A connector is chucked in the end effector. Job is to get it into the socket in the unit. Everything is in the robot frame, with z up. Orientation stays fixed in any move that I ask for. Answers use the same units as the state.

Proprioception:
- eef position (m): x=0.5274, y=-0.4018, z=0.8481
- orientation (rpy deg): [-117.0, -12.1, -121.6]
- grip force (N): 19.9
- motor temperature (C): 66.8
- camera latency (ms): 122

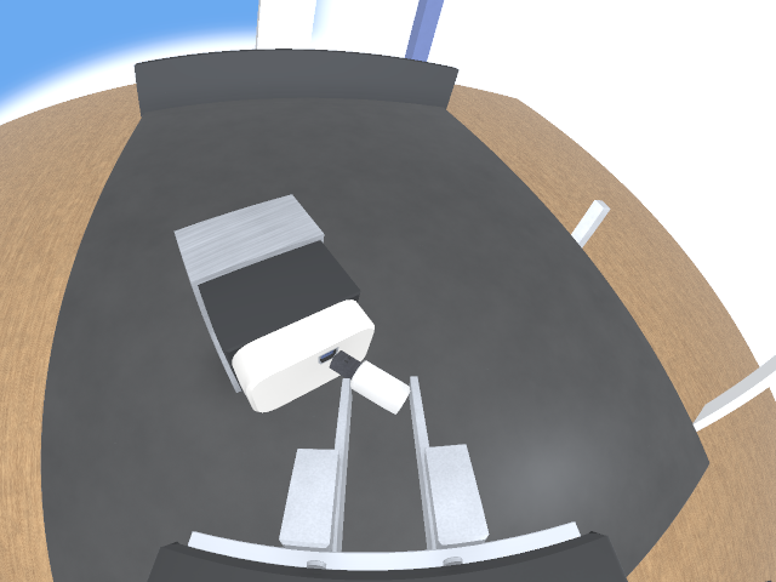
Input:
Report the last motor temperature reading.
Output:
66.8 C

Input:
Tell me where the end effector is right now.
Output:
x=0.5274, y=-0.4018, z=0.8481

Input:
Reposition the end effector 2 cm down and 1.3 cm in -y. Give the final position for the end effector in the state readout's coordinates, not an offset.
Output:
x=0.5274, y=-0.4148, z=0.8281
